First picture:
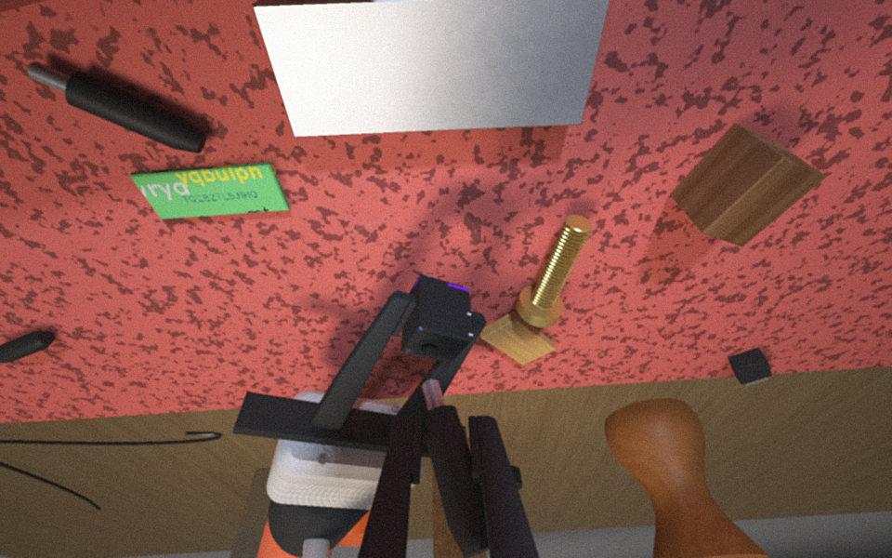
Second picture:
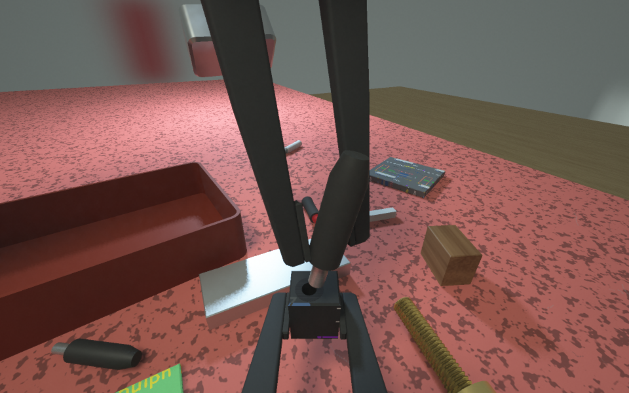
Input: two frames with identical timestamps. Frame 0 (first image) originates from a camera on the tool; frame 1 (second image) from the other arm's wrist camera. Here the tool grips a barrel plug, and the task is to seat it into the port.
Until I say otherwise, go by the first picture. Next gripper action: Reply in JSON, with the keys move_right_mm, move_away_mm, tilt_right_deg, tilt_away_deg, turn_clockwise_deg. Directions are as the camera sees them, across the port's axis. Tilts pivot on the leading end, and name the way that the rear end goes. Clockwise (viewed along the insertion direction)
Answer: {"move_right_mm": -0.2, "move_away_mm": -5.5, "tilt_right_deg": -15, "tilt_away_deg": 2, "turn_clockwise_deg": 0}
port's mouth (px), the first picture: (429, 347)
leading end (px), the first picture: (429, 382)
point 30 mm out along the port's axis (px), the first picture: (427, 442)
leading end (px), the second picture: (315, 283)
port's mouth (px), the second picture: (309, 289)
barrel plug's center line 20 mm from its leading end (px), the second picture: (330, 235)
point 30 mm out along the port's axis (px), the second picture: (308, 227)
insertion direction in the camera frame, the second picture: [0.00, 0.84, 0.55]
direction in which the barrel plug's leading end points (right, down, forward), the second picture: [-0.23, 0.88, 0.42]
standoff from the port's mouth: 9.4 mm
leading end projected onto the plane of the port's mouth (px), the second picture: (315, 300)
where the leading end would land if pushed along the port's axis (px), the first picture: (429, 356)
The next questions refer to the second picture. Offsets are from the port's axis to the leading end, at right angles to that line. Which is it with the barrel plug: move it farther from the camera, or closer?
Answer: Move it farther from the camera, 5.0 mm.
